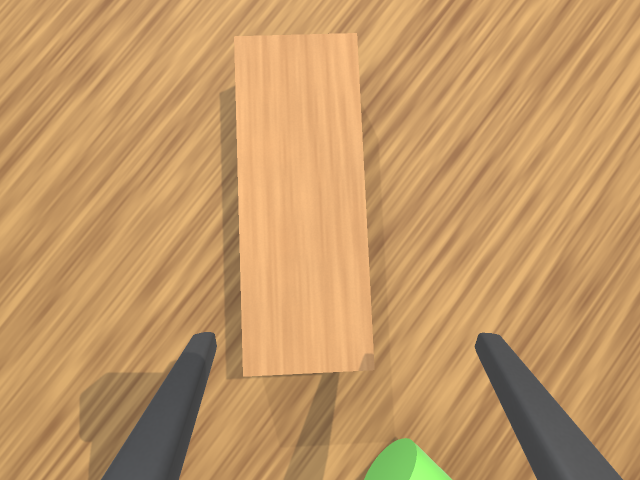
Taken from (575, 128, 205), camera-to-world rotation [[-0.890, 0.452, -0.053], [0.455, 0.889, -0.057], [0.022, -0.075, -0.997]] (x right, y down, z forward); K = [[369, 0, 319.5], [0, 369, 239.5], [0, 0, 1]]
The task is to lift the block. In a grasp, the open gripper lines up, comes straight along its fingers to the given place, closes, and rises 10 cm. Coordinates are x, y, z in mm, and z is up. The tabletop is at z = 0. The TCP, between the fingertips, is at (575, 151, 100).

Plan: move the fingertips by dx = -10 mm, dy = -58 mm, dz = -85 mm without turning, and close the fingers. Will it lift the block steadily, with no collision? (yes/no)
yes

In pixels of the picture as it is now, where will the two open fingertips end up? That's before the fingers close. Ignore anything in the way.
(226, 197) and (366, 198)

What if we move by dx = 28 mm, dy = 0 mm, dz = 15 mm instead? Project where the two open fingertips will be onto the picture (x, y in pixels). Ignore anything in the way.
(91, 408) and (404, 407)
